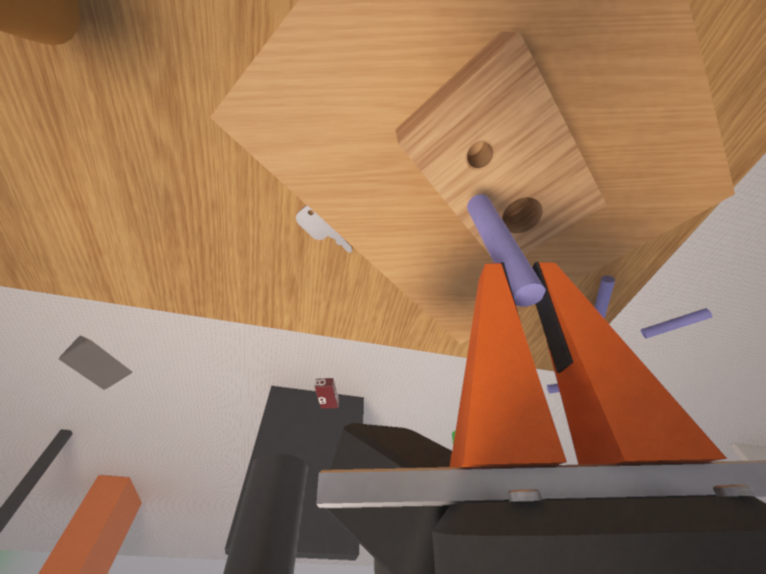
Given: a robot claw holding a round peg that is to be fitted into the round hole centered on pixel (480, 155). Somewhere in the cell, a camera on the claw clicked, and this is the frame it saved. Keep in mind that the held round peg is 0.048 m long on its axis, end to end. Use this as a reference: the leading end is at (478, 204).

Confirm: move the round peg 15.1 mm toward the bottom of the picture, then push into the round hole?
No. That move goes the wrong way. Swing the round peg's rear end 3 degrees to the left and 5 degrees toward the top of the picture, pivoting on its leading end. Shift the round peg 15.1 mm toward the top of the picture. Then slide it straight in.
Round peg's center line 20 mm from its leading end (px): (495, 235)
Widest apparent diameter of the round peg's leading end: 24 px
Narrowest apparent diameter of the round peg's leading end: 19 px
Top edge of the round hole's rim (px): (483, 142)
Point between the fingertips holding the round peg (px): (515, 268)
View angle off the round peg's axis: 35 degrees
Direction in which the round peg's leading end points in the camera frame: [-0.08, -0.68, 0.73]
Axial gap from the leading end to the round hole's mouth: 9.1 mm
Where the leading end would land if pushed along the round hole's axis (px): (473, 195)
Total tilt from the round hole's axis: 6 degrees
